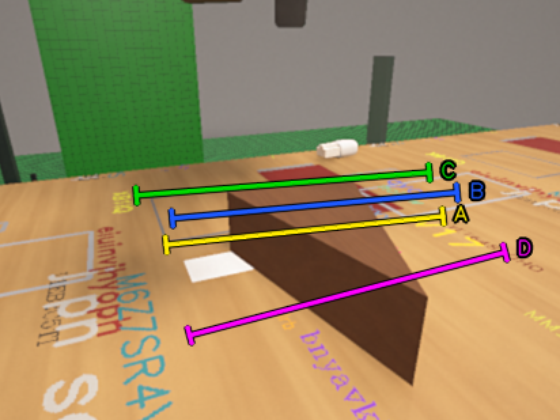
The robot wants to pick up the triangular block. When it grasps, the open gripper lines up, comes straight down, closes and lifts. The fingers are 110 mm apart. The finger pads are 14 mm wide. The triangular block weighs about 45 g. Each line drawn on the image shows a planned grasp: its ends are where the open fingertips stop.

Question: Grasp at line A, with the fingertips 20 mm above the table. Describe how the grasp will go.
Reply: It's held firmly, and lifts cleanly.
